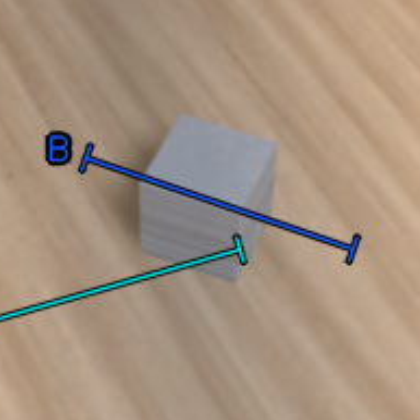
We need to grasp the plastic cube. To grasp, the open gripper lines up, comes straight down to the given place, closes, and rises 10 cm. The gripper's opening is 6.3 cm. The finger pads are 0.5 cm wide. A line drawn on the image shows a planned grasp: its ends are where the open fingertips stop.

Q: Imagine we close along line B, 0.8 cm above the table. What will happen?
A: It's held firmly, and lifts cleanly.
